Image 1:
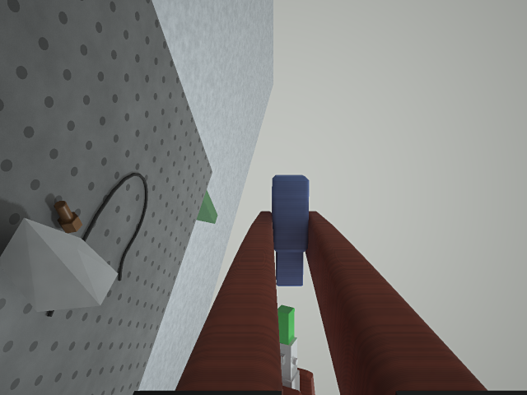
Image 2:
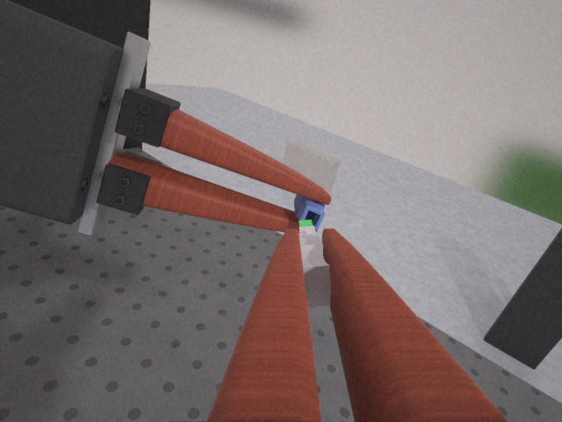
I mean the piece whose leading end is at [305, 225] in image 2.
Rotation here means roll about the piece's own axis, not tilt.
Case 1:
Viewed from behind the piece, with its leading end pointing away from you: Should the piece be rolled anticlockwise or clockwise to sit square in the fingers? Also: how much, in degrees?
5° clockwise

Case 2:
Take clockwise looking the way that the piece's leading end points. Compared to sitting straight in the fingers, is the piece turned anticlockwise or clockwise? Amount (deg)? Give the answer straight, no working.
5° anticlockwise
